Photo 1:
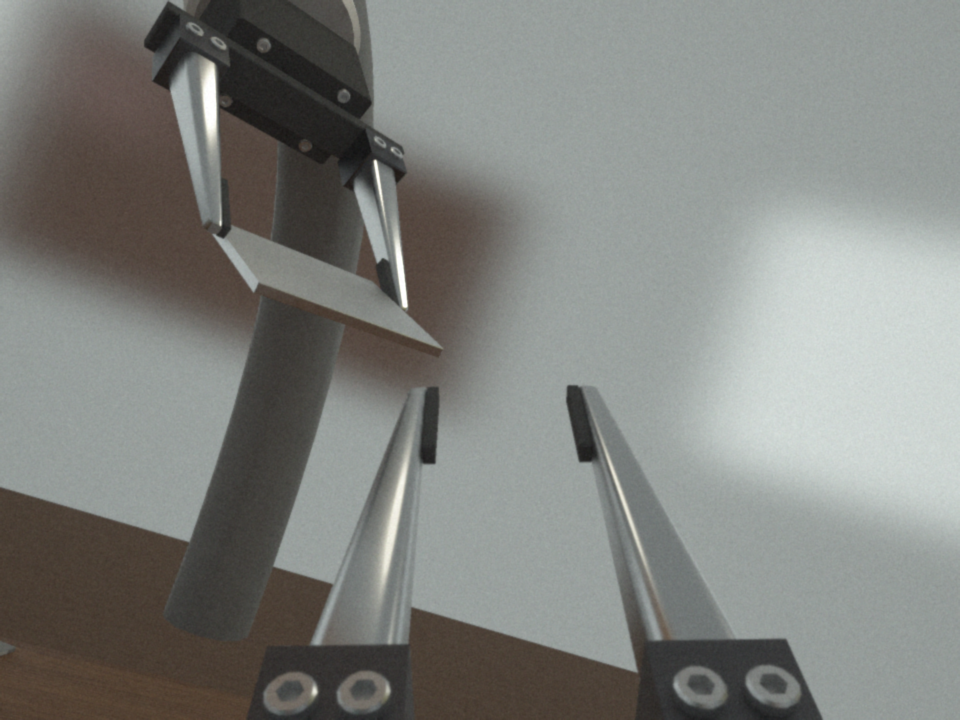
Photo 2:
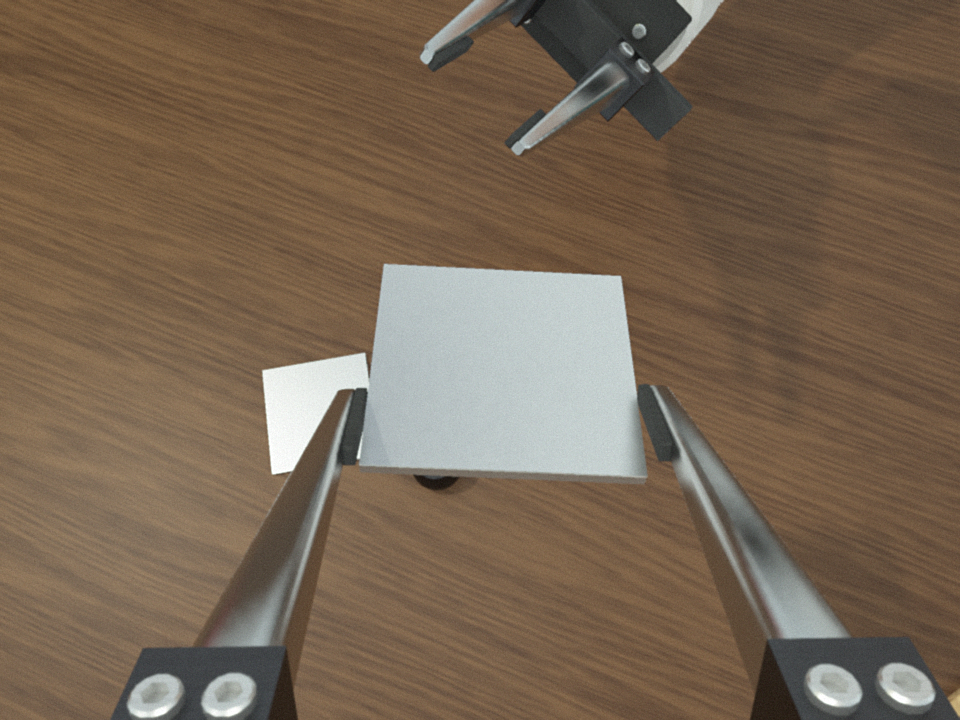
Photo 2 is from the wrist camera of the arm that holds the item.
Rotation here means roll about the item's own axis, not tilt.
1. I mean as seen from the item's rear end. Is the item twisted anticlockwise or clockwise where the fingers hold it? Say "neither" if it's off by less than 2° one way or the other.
Clockwise

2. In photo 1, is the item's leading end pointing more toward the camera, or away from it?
Toward

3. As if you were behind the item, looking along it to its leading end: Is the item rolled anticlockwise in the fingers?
No

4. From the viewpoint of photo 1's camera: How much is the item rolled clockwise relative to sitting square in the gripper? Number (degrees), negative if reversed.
-3
